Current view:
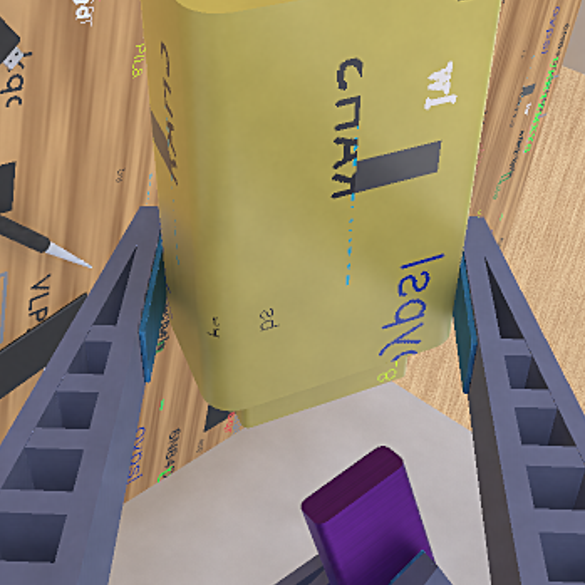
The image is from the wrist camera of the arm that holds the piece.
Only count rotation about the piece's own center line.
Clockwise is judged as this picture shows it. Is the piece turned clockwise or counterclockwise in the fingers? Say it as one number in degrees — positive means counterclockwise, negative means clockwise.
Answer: 25

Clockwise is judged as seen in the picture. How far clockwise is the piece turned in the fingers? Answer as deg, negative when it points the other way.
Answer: -25

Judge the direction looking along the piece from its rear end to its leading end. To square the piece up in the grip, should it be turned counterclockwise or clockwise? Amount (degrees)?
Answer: clockwise, 25 degrees

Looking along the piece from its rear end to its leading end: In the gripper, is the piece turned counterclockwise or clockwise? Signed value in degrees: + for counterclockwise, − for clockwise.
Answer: 25
